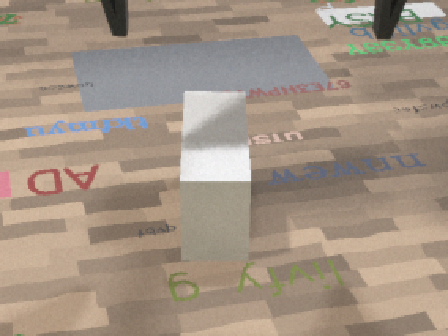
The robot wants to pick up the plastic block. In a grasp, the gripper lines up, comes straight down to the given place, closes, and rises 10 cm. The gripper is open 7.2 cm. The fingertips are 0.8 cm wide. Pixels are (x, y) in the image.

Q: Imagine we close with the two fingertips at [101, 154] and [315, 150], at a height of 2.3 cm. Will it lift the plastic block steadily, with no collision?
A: Yes.
